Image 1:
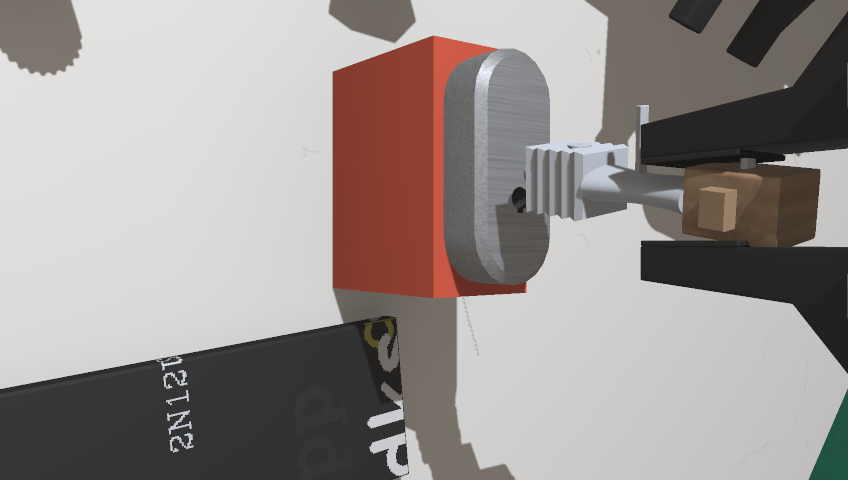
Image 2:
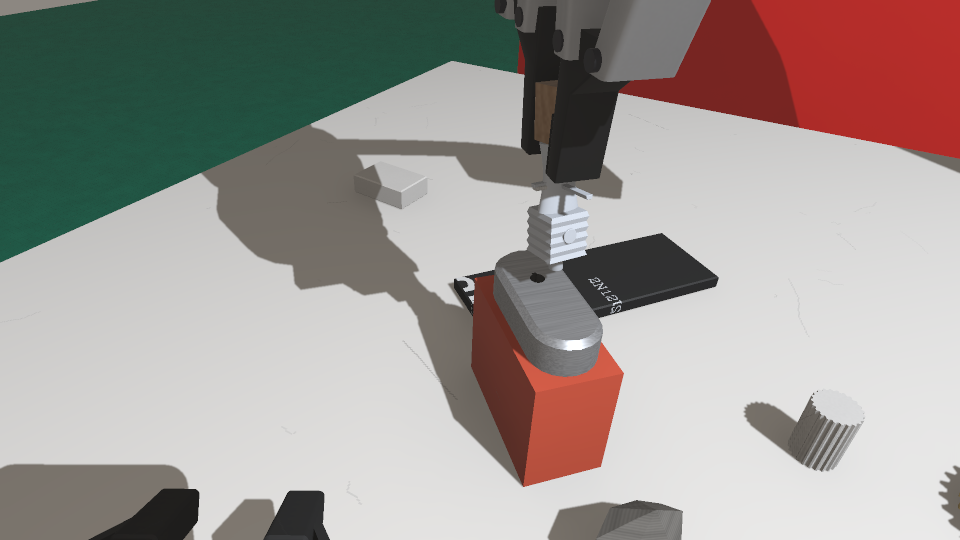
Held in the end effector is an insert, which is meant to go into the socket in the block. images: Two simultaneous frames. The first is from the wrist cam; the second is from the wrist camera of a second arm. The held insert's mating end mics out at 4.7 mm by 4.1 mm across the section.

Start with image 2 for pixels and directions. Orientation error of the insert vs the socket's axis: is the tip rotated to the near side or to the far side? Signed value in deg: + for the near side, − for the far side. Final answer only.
+9
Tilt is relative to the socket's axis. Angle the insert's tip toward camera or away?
away
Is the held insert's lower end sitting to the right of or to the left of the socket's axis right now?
Right
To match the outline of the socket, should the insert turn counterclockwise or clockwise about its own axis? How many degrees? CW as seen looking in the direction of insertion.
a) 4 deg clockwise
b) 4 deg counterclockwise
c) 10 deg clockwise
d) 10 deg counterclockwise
c
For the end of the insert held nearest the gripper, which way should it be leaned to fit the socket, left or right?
right
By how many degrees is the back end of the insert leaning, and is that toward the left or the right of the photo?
5°, toward the left.
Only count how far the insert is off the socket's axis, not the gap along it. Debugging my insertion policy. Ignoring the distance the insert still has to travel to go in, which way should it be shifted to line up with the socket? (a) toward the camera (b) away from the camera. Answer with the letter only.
b
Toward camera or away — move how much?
2.5 mm away from the camera.
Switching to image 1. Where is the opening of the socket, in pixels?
(520, 198)
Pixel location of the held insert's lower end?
(530, 172)
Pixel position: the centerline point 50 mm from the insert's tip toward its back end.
(795, 209)
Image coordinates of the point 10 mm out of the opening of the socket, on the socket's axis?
(558, 195)
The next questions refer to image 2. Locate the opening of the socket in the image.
(537, 278)
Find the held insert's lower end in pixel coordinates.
(555, 268)
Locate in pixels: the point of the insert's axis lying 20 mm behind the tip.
(558, 200)
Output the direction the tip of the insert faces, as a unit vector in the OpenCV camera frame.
[0.02, 0.90, 0.43]
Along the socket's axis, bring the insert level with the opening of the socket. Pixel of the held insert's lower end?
(553, 285)
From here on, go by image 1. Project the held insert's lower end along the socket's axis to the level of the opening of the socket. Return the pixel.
(508, 174)
